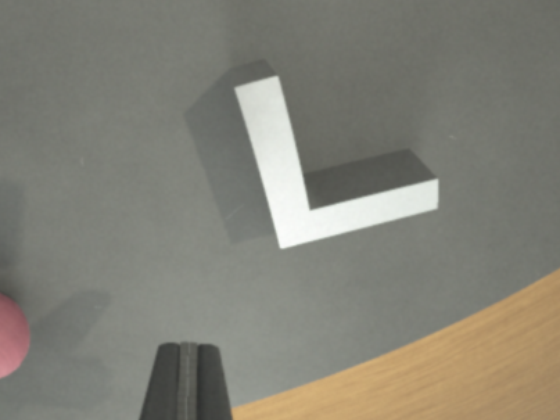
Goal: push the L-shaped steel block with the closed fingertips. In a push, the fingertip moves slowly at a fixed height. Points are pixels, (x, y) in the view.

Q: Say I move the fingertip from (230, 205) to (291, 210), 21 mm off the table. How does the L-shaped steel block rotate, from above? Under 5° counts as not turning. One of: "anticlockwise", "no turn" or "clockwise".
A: anticlockwise
